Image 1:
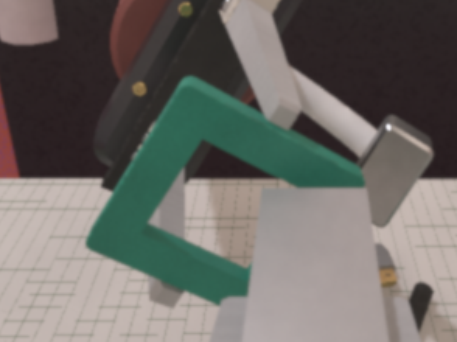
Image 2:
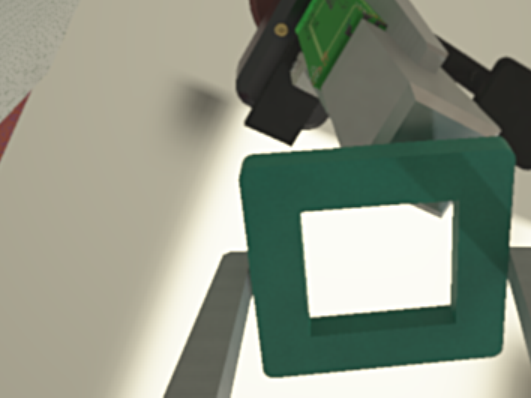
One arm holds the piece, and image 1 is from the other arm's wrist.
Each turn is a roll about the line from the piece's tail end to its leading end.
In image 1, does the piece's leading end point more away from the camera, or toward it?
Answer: Toward
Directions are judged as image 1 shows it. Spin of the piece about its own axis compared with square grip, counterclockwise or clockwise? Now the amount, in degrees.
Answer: 0°
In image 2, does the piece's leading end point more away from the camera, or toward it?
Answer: Away
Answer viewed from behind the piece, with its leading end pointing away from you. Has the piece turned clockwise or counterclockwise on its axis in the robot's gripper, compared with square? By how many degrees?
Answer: 0°
